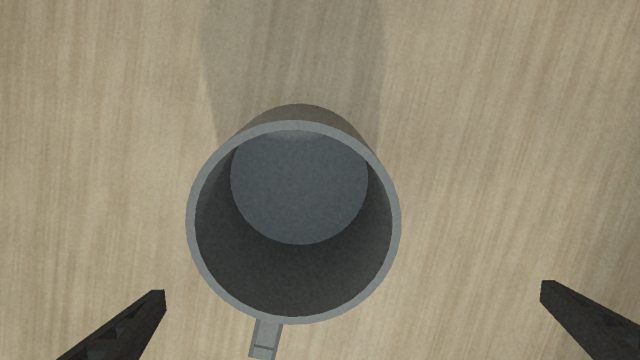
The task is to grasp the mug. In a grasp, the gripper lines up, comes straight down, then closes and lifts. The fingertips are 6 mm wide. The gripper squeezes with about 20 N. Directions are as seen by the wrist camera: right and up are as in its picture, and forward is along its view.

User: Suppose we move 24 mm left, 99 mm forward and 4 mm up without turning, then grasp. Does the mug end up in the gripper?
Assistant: Yes
